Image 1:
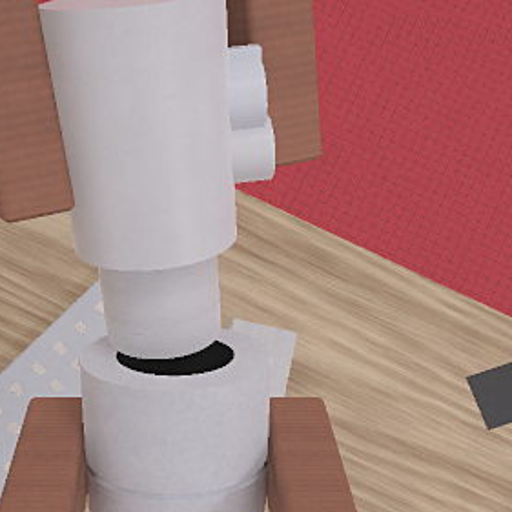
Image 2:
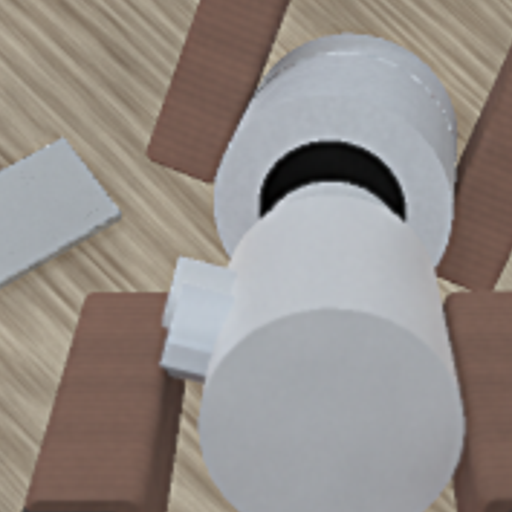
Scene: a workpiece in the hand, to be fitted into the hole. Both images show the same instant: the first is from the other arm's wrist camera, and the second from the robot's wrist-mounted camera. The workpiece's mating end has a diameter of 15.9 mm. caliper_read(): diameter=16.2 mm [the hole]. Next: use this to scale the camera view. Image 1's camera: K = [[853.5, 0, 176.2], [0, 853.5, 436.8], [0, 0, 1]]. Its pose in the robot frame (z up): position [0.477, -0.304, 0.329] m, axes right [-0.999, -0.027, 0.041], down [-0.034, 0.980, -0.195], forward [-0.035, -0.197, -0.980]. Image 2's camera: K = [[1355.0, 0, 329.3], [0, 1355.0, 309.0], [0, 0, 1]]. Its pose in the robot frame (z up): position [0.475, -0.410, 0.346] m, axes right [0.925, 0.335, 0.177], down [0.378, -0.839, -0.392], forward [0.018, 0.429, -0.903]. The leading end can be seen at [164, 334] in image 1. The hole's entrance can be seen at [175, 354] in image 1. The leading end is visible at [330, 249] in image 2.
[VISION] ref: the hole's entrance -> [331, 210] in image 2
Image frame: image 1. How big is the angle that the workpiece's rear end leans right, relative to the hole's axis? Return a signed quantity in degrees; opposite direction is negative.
-4

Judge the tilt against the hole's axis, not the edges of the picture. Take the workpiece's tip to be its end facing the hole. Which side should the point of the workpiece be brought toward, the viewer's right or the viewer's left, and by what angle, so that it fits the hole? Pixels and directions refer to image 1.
The viewer's left, 4°

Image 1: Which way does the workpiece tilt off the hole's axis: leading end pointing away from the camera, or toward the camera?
away

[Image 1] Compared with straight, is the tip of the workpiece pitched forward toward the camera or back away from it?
The tip is pitched back away from the camera.

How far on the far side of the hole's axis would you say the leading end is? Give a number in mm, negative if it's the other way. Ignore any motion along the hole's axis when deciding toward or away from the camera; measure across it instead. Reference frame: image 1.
4

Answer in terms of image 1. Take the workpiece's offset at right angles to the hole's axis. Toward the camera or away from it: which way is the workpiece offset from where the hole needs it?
Away
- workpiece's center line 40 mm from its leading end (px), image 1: [133, 17]
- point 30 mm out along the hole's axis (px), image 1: [172, 120]
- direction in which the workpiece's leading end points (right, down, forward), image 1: [0.08, 0.84, 0.53]
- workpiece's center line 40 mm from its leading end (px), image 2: [331, 418]
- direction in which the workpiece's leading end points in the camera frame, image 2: [0.00, -0.39, 0.92]
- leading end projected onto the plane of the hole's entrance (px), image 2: [332, 243]
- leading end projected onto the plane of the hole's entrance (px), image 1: [165, 345]

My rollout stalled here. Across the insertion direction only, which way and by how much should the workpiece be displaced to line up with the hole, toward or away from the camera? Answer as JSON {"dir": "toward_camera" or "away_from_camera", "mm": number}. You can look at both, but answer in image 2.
{"dir": "toward_camera", "mm": 4}

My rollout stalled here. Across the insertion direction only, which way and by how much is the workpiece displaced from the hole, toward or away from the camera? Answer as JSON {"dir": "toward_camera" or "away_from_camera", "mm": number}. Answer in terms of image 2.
{"dir": "away_from_camera", "mm": 4}
